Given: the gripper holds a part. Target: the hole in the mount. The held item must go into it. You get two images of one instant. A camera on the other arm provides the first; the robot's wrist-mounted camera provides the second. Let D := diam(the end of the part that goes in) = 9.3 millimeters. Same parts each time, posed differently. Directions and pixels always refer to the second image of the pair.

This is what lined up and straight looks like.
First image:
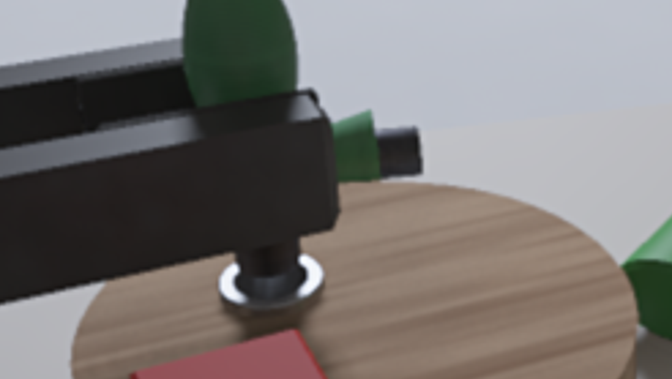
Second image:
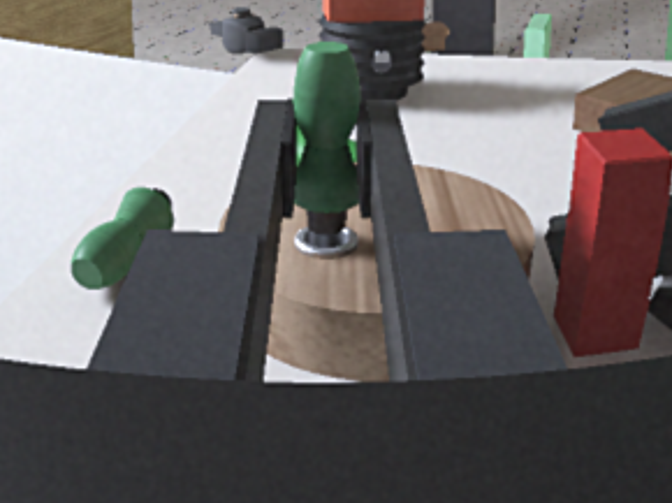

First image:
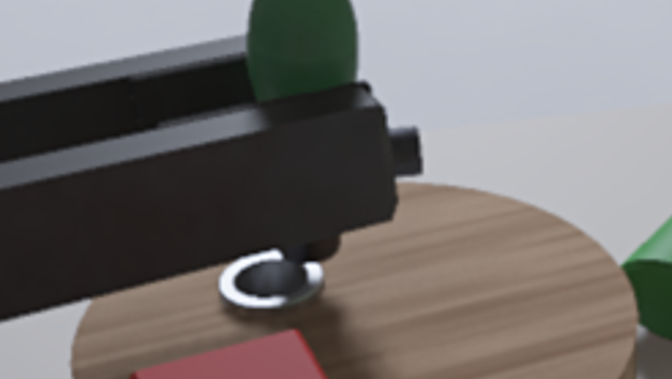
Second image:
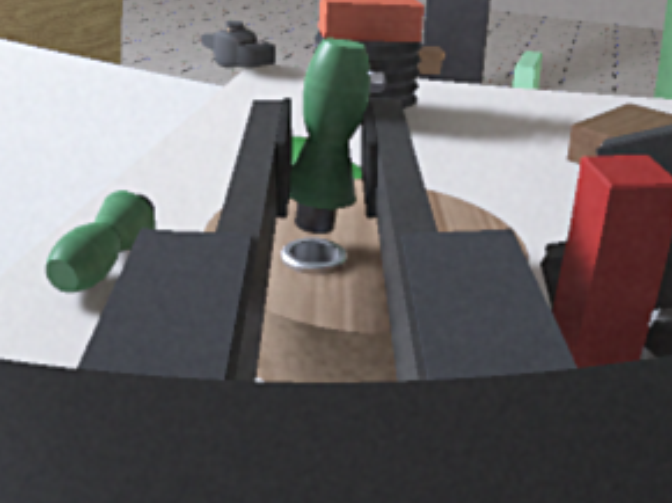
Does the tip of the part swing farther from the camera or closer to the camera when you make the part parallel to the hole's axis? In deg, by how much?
farther, 3.2°
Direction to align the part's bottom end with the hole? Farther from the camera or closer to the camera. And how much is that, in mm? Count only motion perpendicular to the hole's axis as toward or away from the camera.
closer, 6 mm
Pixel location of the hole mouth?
(314, 251)
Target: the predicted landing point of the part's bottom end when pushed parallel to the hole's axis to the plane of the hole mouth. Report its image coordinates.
(313, 239)

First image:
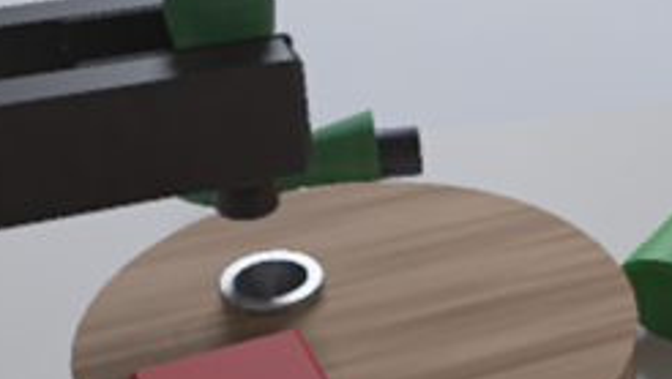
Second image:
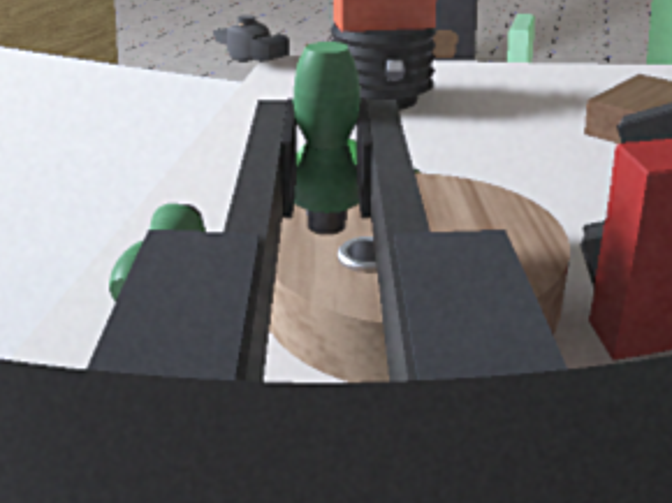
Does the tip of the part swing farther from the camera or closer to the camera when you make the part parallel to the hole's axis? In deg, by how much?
0.0°
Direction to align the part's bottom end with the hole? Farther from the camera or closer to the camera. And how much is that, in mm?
farther, 1 mm
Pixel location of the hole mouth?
(369, 250)
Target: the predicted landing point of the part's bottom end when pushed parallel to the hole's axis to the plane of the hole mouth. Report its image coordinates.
(326, 251)

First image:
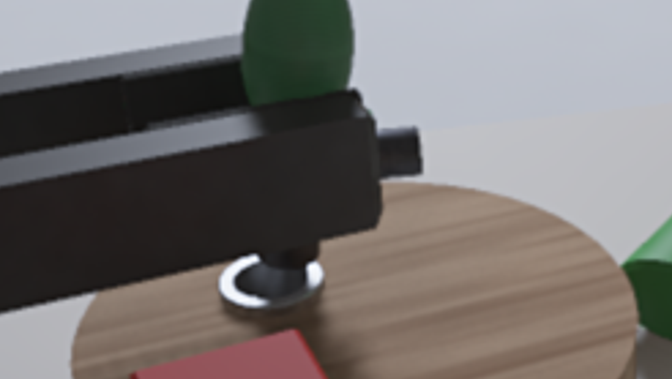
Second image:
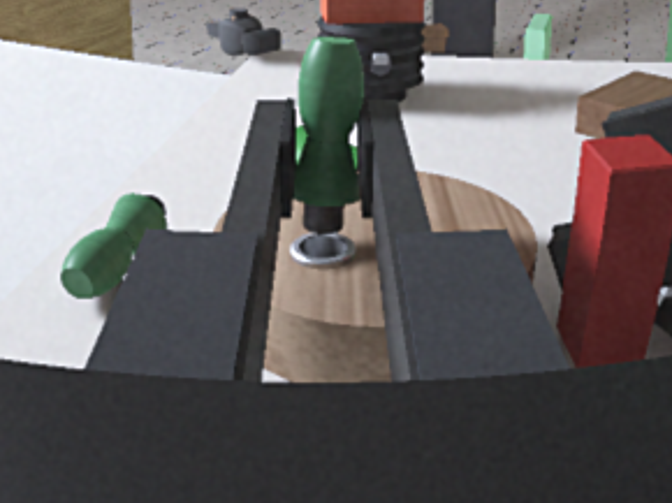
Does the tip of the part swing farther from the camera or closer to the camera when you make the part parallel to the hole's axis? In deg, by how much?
farther, 7.9°
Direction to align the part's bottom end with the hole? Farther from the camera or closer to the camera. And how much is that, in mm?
closer, 3 mm
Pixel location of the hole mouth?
(323, 246)
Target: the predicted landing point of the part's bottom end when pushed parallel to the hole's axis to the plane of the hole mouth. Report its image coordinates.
(322, 240)

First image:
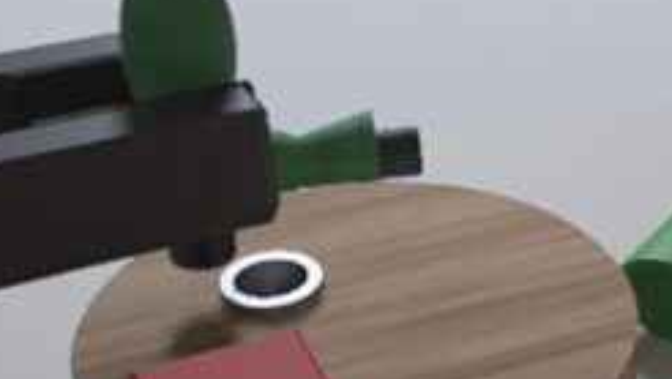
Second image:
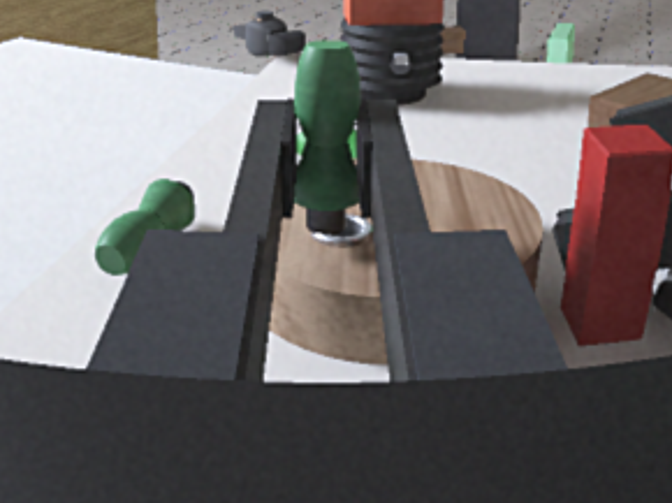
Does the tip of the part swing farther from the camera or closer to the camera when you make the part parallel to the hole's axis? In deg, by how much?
farther, 2.0°
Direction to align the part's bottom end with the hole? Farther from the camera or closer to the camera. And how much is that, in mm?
farther, 8 mm
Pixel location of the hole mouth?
(341, 226)
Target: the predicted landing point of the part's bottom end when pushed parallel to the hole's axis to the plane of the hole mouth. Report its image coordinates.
(325, 242)

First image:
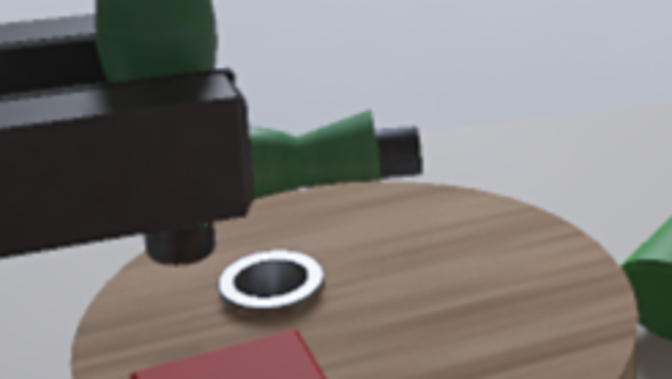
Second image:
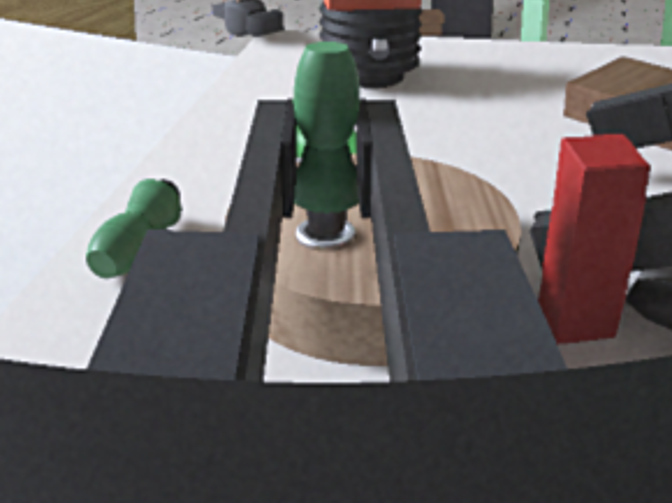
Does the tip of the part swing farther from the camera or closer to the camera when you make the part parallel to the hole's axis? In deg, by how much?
farther, 2.8°
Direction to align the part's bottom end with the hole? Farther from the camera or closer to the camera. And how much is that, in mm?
farther, 11 mm
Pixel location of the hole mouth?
(326, 229)
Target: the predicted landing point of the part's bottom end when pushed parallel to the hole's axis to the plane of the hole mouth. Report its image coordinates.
(326, 254)
